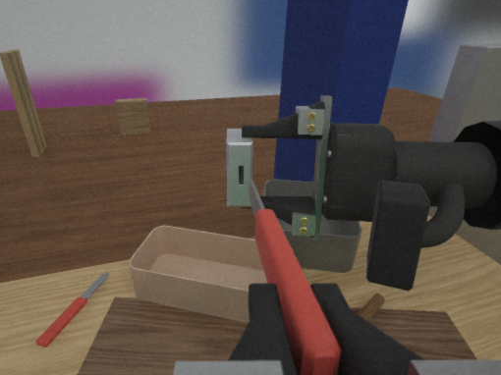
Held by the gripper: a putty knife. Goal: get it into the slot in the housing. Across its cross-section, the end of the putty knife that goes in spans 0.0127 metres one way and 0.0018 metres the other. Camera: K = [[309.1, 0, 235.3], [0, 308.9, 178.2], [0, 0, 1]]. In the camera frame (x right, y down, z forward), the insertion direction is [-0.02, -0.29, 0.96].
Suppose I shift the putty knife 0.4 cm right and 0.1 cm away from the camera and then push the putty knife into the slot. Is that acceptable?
No. That move goes the wrong way. Swing the putty knife's back end 3° left, pivoting on its leading end. Shift the putty knife 0.4 cm left and 0.1 cm away from the camera. Then push it straight in.
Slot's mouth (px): (241, 175)
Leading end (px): (249, 185)
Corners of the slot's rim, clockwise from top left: (238, 165), (243, 165), (243, 185), (238, 185)
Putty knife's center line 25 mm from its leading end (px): (254, 200)
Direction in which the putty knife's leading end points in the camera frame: [-0.08, -0.30, 0.95]
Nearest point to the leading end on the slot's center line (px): (243, 188)
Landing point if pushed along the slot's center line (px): (246, 173)
